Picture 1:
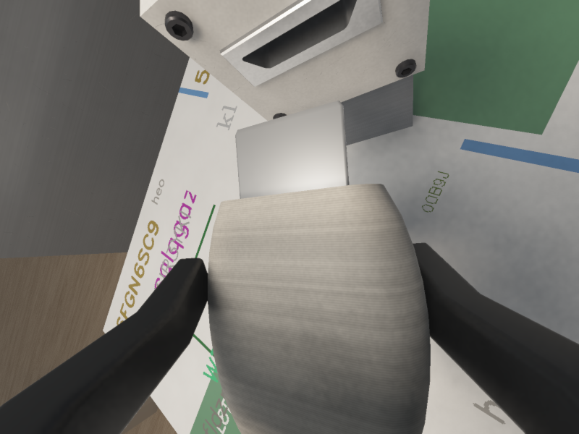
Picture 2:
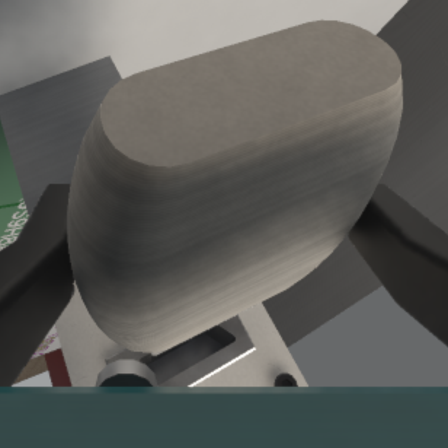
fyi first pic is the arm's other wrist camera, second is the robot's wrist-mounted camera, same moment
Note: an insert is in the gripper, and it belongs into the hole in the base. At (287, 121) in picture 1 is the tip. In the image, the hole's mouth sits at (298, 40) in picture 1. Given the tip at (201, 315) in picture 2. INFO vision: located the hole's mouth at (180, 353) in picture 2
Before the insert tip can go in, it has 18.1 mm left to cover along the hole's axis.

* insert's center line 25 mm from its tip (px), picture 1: (294, 215)
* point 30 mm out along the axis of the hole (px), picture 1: (311, 152)
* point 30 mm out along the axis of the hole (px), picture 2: (186, 332)
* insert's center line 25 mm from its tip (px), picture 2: (212, 271)
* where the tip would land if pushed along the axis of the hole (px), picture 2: (196, 330)
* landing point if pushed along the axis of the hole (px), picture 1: (281, 60)

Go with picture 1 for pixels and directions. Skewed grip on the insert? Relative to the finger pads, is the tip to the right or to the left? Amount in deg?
0 degrees

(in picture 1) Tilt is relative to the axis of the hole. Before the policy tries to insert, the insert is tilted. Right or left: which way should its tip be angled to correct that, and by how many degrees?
Left, 2 degrees

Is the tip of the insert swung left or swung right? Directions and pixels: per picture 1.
It's swung right.

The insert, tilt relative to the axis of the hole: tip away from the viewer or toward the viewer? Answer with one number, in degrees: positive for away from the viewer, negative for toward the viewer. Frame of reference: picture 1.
-8

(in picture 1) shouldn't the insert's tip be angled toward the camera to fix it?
no

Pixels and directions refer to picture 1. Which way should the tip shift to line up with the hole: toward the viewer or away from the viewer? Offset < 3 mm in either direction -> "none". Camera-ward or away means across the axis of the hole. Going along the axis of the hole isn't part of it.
toward

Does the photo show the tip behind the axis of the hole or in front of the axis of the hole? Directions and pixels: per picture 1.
behind

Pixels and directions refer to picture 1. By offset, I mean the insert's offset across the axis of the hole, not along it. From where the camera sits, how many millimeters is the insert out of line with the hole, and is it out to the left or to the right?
5.0 mm, to the left

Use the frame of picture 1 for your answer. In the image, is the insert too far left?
Yes

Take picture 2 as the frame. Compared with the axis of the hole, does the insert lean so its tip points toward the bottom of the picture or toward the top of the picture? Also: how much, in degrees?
8 degrees down

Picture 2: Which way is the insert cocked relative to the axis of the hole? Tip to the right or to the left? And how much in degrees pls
2 degrees left

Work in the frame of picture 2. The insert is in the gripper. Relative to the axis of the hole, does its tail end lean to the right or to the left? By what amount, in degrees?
2 degrees right
